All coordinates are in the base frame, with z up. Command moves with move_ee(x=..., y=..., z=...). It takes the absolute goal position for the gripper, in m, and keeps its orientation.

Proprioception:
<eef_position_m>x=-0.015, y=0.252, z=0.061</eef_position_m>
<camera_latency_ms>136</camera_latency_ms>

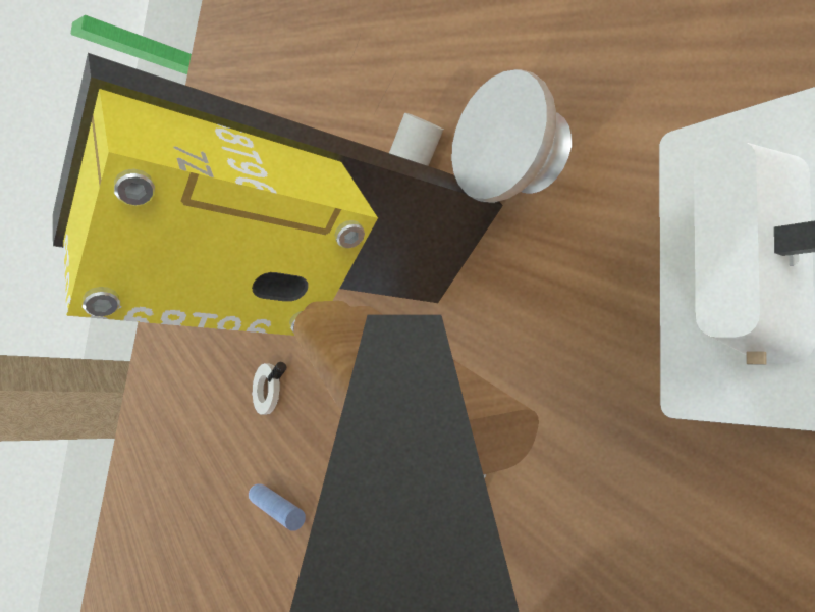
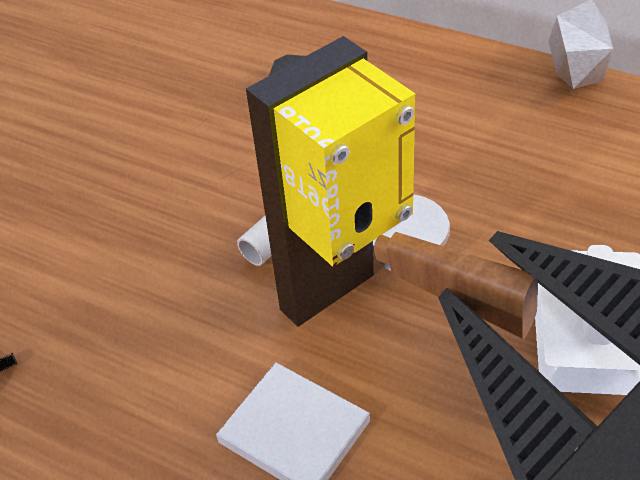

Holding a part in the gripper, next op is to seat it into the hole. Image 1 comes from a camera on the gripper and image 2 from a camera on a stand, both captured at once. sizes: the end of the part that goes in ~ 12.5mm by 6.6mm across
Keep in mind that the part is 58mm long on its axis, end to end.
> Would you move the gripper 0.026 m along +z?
move_ee(x=-0.015, y=0.252, z=0.087)
